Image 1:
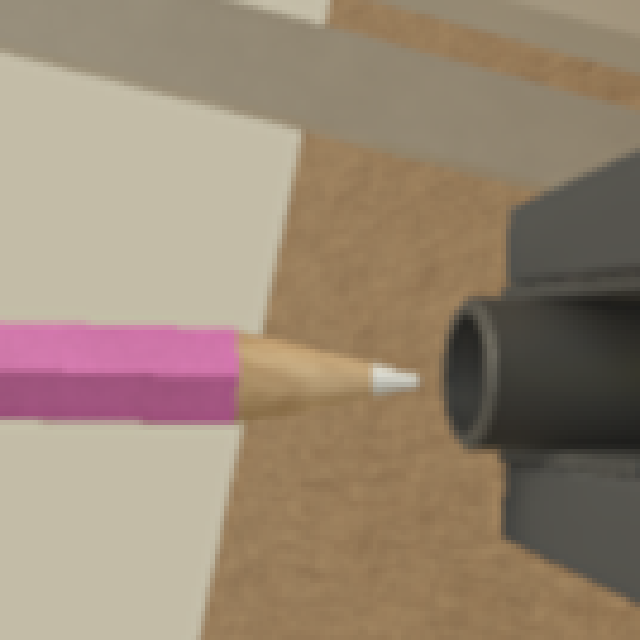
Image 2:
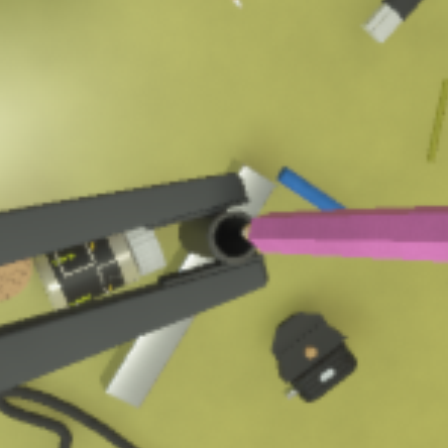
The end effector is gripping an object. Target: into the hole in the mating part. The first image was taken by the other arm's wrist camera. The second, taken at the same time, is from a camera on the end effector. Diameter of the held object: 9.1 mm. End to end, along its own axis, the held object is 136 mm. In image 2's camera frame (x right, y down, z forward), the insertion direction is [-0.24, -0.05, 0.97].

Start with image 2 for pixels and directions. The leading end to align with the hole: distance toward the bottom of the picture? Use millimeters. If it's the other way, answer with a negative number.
+1.1
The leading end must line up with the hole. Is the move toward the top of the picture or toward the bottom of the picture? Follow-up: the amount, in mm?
down, 1.1 mm
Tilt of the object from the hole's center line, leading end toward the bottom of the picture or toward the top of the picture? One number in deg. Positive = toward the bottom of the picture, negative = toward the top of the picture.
+1
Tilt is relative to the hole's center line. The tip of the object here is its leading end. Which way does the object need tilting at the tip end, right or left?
Right
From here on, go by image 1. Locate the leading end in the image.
(416,382)
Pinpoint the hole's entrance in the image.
(464,373)
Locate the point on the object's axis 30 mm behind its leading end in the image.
(50,372)
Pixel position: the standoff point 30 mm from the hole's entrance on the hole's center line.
(102,369)
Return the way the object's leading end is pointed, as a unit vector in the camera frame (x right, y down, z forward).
[1.00, 0.02, 0.07]
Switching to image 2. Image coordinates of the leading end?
(243,232)
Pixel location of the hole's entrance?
(234,236)
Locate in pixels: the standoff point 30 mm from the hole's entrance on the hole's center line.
(264,240)
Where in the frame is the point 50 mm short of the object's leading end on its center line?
(329,232)
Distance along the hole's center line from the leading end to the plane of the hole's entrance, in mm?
3.6 mm
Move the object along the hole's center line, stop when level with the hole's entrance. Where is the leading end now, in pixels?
(240,231)
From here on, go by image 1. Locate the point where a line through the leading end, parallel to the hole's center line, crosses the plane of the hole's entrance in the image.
(458,382)
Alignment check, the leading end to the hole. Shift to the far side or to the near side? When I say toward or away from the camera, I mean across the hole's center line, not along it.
near side
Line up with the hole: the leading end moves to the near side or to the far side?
near side
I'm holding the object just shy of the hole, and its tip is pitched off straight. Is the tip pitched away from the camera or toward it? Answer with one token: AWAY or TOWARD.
TOWARD
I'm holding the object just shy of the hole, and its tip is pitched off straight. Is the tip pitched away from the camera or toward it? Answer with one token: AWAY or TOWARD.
TOWARD
